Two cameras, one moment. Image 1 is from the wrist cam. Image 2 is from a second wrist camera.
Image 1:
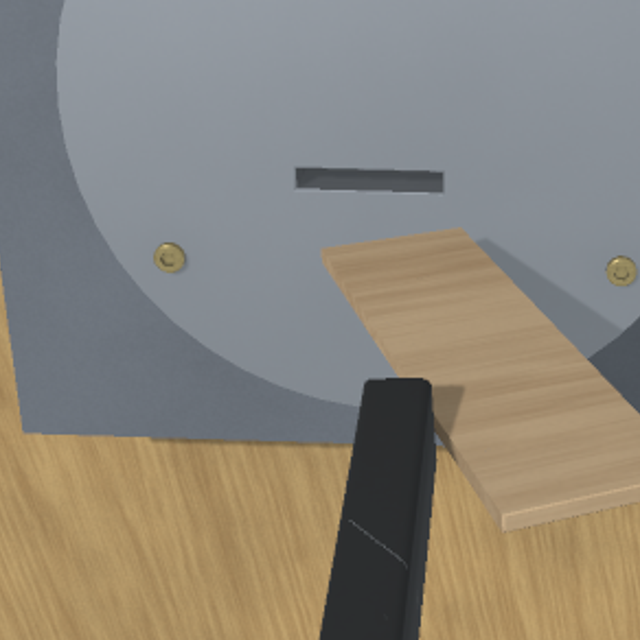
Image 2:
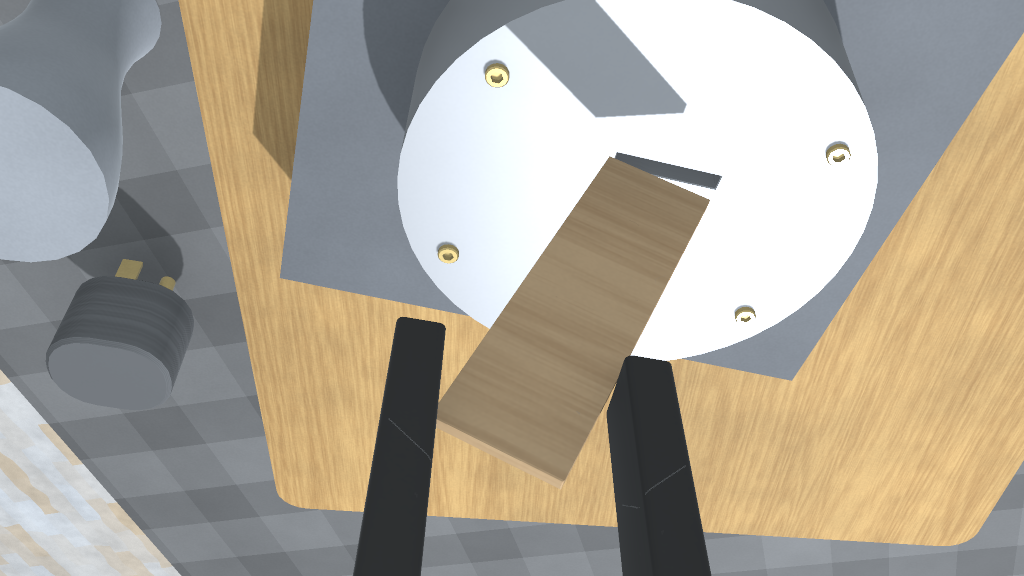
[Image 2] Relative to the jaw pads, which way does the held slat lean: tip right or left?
Right

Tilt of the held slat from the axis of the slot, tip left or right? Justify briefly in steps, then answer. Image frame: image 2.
Tip at (658, 181)
50 mm back along its center line: (564, 337)
If it were straight, that would be at (676, 373)
The difference has a component of 106.9 px left
At about 6.19 px/mm, that's 106.9 / 6.19 = 17.3 mm
Its rear end leans asin(17.3 / 50) = 20° that way, so its tip points right
Answer: Right

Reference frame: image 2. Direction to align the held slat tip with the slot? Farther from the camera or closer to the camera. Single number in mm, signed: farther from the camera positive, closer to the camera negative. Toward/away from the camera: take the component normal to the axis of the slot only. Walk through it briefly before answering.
Image 2: tip at (658, 181), slot at (666, 171)
Image 1: tip at (392, 244), slot at (369, 181)
Let g be the gap along the axis, d the offset away from image 2's camera, and s the offset to the right in image 2
s ≈ -1.9 mm
In image 2 it looks 1.8 mm out along the axis: 0.61 g + 0.79 d + 0.01 s = 1.8
In image 1 it looks 7.7 mm out along the axis: 0.35 g - 0.68 d + 0.64 s = 7.7
Solving: g = 12.0 mm, d = -6.9 mm
Answer: 6.9

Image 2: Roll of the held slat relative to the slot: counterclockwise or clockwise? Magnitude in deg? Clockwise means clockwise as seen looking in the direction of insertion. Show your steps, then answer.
Across its tip, its midline runs from (608, 160) to (708, 203)
Matched to the slot, that would run from (609, 158) to (708, 205)
So it's rolled about 2° counterclockwise
Answer: Counterclockwise, 2 deg

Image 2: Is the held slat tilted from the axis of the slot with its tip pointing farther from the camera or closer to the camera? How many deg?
Farther, 9 deg
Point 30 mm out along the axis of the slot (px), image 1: (343, 254)
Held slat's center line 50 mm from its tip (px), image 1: (509, 389)
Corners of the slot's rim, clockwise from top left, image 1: (295, 168), (443, 172), (443, 193), (296, 189)
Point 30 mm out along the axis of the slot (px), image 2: (677, 268)
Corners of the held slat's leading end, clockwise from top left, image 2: (609, 155), (710, 199), (706, 208), (606, 164)
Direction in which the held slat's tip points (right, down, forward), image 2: [0.40, -0.58, 0.71]
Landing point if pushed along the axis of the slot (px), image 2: (654, 145)
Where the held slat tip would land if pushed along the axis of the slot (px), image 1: (399, 215)
